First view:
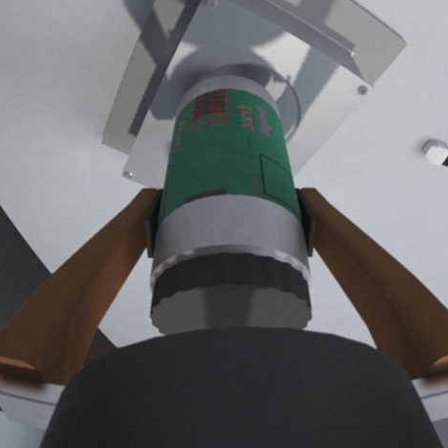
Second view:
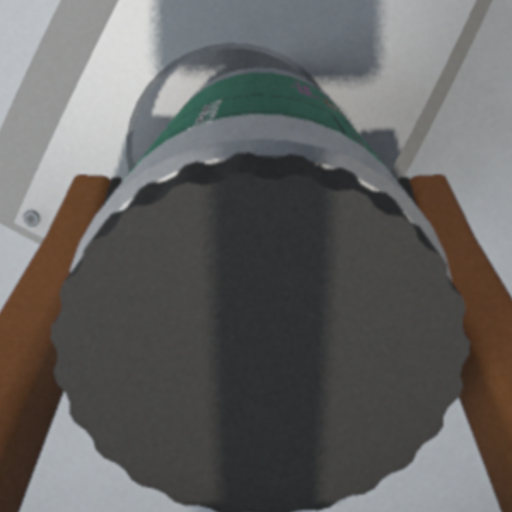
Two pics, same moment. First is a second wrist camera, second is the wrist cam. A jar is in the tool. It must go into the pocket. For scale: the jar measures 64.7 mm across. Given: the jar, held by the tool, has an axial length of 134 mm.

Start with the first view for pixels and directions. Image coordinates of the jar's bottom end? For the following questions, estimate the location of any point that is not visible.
(227, 119)
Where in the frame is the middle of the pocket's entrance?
(242, 114)
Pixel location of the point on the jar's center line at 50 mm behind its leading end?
(228, 172)
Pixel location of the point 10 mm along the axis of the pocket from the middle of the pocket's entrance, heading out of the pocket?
(241, 123)
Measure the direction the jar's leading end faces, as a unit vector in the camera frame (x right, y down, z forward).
[0.00, -0.72, 0.69]
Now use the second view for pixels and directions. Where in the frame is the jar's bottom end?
(260, 160)
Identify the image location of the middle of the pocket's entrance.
(233, 150)
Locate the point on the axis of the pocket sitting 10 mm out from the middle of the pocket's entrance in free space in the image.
(235, 157)
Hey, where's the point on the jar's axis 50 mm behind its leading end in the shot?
(260, 203)
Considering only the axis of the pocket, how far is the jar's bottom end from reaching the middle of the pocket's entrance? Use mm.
8 mm
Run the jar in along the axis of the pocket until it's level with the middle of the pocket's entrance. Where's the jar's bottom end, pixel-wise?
(258, 154)
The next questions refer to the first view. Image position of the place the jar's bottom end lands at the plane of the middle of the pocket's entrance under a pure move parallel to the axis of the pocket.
(228, 112)
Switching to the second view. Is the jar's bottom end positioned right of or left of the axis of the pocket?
right
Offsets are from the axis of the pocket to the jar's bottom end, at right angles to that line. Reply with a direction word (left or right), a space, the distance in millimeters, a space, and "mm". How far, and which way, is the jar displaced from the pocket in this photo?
right 9 mm
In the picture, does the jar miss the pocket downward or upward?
It misses downward in the picture.
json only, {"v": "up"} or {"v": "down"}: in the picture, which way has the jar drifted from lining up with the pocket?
{"v": "down"}
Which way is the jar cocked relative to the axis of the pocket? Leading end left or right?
right
